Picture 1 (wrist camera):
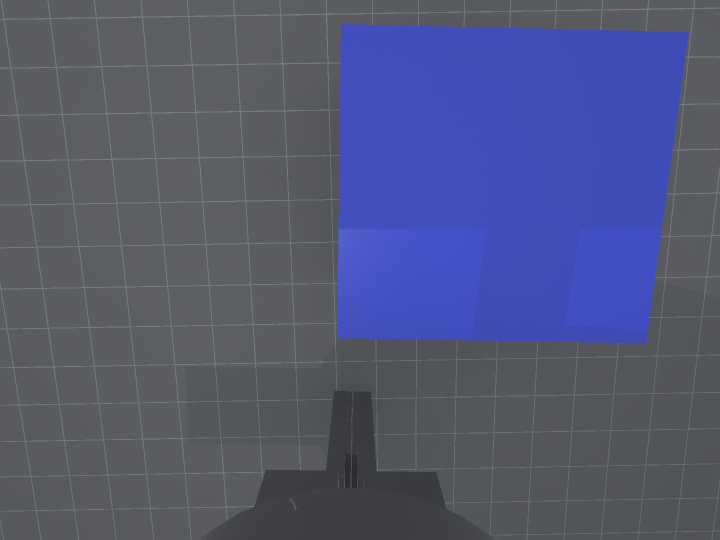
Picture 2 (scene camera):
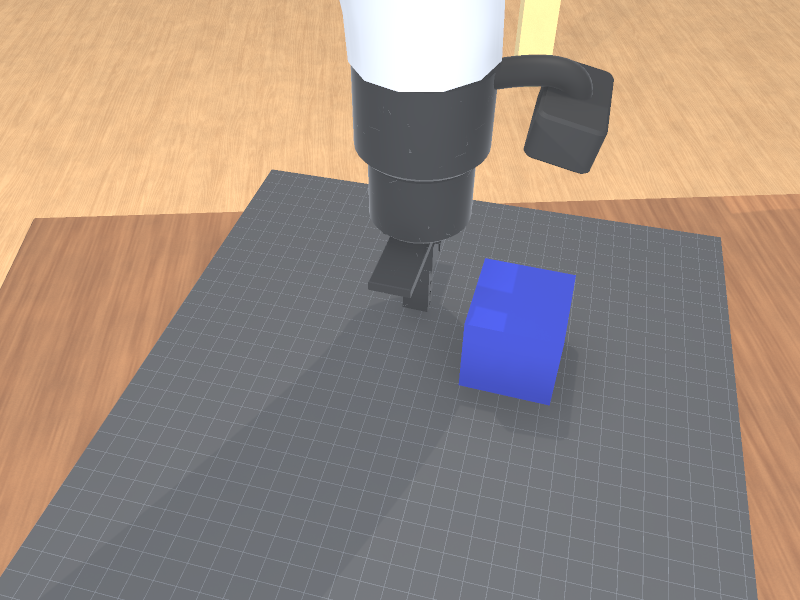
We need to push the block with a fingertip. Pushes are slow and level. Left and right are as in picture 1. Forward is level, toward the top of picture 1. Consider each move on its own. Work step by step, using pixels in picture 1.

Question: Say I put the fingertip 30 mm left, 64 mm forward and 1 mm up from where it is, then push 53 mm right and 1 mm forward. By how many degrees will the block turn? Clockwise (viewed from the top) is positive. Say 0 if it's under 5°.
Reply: Center of mass: (470, 188)
Path: (231, 185) to (441, 181)
Looking along the push, its line passes 1 mm left of the center of mass.
That leaves almost no lever to turn it.
Answer: 0

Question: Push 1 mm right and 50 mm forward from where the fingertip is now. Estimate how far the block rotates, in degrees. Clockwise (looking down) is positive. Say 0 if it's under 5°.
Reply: Center of mass: (470, 188)
Path: (352, 417) to (355, 239)
Looking along the push, its line passes 25 mm left of the center of mass.
Pushing on the left turns it clockwise.
Answer: 16
